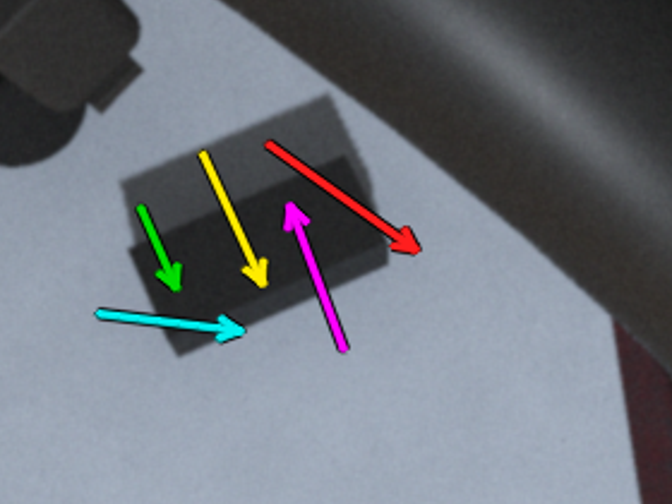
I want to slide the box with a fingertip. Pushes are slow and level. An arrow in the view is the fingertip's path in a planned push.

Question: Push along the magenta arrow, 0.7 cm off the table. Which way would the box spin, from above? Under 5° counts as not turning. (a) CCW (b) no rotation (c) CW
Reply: a

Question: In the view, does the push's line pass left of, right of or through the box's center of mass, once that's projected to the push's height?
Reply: Right of it

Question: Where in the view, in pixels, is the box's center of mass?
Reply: (261, 257)

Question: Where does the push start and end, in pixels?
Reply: From (343, 348) to (290, 206)
